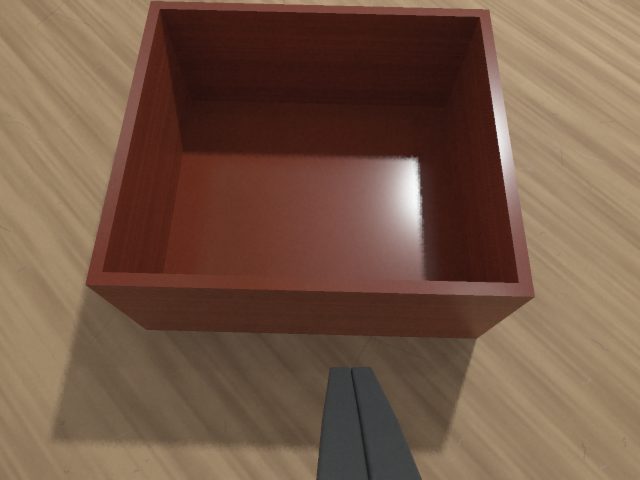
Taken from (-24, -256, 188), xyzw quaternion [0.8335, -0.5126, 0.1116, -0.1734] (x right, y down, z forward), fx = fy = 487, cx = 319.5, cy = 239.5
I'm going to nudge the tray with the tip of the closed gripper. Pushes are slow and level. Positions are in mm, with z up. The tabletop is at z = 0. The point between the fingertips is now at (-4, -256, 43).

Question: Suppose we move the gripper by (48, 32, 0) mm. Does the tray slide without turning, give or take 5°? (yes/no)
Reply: yes
